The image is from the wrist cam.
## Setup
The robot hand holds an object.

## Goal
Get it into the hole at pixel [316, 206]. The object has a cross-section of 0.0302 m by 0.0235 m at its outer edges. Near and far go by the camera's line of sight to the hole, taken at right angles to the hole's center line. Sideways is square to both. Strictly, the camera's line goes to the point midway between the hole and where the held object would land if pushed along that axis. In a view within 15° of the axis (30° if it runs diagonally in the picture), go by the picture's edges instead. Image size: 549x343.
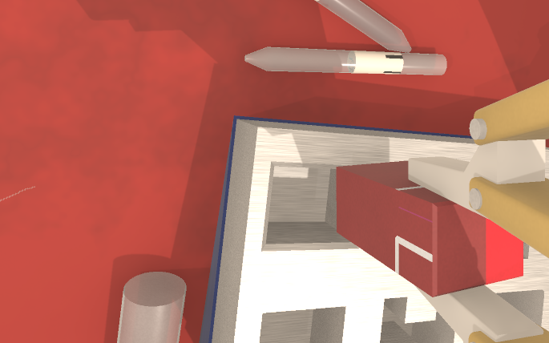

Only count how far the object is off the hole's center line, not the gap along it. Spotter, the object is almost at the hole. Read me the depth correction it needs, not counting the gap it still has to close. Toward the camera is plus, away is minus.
+13 mm
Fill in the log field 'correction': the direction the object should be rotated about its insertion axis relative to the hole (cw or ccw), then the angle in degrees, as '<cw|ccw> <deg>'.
cw 7
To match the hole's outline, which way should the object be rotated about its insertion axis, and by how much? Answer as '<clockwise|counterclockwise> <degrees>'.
clockwise 7
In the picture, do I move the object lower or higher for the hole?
Move it lower in the picture.
